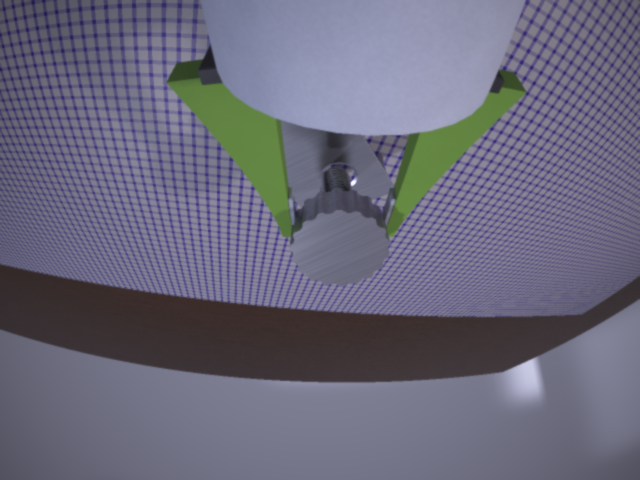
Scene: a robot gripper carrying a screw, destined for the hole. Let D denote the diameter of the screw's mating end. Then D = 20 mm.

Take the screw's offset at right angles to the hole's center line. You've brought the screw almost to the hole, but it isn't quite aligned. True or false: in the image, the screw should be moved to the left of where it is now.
False

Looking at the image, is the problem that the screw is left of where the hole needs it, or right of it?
It's left of it.

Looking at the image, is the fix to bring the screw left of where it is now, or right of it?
The fix is to bring it right.

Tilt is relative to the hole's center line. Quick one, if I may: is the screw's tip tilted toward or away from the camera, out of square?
Away
